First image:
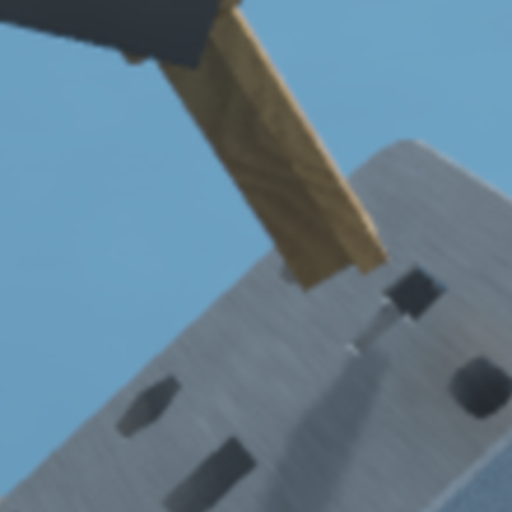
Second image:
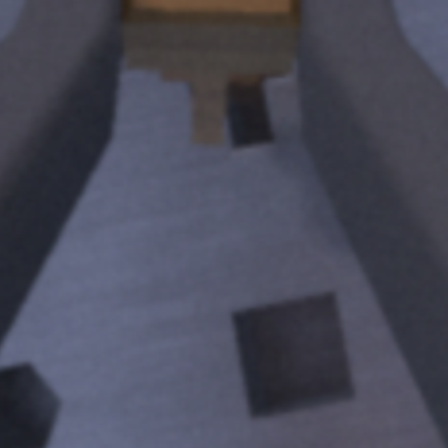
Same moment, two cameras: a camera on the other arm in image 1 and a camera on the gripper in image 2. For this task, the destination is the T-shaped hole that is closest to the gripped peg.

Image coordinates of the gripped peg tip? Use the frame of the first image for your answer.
(341, 263)
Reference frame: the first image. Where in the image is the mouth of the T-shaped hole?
(391, 312)
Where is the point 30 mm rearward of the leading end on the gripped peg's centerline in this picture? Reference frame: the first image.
(215, 65)
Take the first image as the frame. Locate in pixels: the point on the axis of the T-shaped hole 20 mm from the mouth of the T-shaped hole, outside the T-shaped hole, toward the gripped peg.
(284, 192)
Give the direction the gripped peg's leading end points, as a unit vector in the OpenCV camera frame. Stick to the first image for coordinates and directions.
[0.48, 0.72, 0.49]
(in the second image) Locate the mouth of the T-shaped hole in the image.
(243, 93)
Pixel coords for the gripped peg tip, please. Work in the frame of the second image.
(208, 97)
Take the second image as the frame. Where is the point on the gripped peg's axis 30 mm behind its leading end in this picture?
(210, 19)
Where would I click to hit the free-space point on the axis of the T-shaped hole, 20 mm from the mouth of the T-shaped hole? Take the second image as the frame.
(224, 76)
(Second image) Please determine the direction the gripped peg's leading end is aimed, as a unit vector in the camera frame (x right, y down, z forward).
[-0.07, 0.31, 0.95]
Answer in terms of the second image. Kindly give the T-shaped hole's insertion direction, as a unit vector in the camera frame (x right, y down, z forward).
[0.05, 0.15, 0.99]
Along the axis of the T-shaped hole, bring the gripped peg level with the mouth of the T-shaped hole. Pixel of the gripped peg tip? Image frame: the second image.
(216, 103)
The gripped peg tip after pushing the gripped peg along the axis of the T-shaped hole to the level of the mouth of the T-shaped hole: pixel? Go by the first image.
(381, 307)
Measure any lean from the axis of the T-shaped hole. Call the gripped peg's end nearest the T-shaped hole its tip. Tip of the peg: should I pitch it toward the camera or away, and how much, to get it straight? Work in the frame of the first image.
Toward, 8°
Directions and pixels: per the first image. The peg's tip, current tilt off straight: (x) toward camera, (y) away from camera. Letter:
y
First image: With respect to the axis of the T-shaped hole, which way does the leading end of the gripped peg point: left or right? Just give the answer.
left
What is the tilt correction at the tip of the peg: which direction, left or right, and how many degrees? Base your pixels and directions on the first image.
Right, 8°
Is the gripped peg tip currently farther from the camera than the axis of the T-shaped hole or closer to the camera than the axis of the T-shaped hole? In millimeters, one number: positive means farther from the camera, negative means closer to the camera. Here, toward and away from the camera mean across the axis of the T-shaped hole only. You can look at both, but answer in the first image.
3.2
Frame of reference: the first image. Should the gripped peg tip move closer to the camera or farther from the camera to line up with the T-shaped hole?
closer
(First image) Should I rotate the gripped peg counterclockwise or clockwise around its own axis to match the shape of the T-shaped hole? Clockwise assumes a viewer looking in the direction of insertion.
counterclockwise
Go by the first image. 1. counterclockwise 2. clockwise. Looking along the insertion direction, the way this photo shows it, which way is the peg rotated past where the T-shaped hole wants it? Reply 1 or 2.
2
